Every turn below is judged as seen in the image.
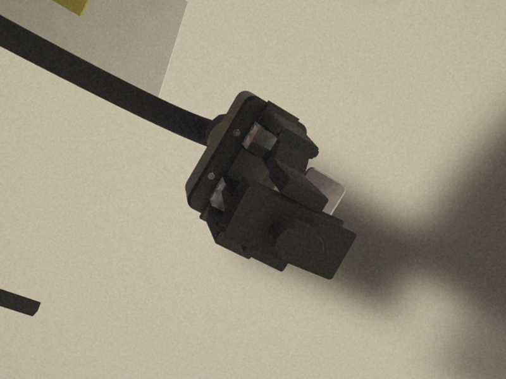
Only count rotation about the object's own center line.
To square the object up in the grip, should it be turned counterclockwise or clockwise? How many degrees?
clockwise, 4.3°

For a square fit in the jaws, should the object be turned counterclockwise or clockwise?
clockwise
